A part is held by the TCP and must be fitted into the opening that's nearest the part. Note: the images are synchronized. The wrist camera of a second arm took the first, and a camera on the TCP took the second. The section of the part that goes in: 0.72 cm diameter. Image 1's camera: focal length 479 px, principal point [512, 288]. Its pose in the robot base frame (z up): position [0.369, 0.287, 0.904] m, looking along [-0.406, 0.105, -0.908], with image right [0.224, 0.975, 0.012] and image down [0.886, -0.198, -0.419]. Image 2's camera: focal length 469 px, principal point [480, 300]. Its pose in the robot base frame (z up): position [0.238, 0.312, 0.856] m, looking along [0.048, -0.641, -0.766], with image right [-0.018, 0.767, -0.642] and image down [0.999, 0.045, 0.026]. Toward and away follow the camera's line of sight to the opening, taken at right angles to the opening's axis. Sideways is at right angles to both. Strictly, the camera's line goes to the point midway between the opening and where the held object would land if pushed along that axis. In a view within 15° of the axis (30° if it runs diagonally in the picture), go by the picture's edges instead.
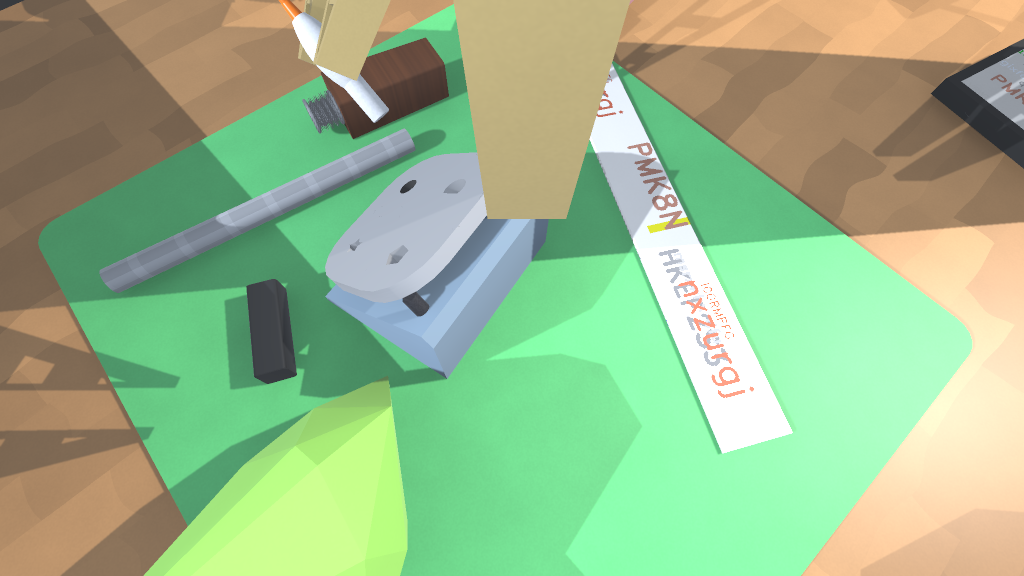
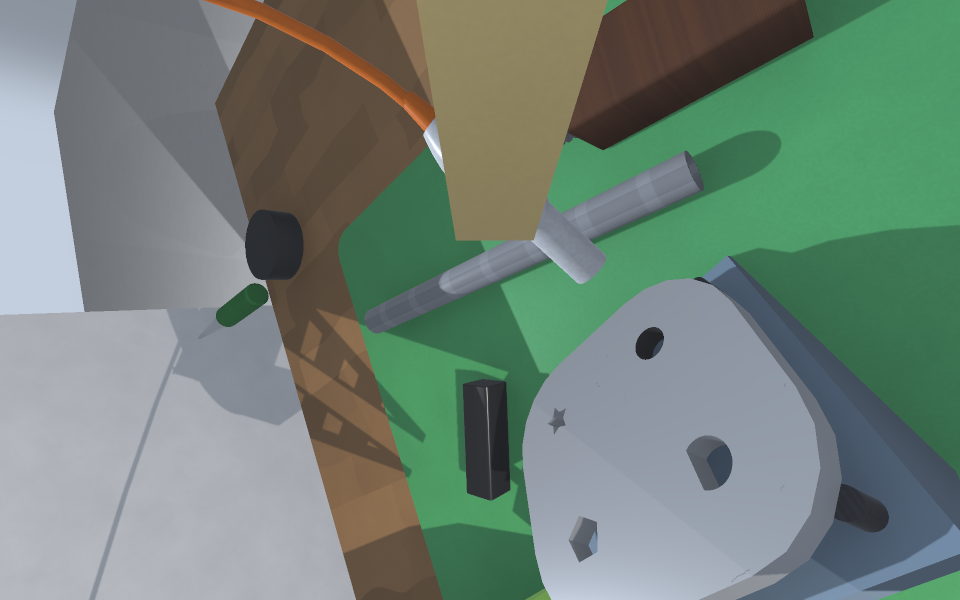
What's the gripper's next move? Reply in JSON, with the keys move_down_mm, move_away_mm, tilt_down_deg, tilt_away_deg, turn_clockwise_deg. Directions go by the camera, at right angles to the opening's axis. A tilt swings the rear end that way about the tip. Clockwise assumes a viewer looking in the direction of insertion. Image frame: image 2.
{"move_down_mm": 7.0, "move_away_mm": 4.7, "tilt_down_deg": 12, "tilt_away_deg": -15, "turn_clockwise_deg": 0}

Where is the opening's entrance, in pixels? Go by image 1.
[408, 186]

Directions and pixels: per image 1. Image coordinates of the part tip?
[381, 116]

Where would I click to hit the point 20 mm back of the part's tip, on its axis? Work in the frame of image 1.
[340, 67]

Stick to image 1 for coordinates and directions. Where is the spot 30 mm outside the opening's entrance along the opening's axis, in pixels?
[354, 119]

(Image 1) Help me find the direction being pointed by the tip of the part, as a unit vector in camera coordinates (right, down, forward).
[0.61, 0.72, 0.33]

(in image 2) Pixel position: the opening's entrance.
[649, 343]

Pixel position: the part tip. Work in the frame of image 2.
[592, 269]

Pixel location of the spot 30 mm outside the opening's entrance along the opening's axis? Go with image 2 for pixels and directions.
[541, 284]

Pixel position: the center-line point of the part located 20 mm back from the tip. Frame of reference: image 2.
[512, 196]

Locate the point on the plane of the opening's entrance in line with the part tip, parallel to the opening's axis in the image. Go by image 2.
[681, 322]

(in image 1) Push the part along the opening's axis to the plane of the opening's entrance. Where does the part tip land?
[423, 171]

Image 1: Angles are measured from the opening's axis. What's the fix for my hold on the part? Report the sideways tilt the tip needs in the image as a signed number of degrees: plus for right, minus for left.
-3.0°

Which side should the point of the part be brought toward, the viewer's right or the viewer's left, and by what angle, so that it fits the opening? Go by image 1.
The viewer's left, 3.0°

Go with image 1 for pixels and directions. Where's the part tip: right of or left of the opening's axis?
Right

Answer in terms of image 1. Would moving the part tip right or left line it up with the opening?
Left
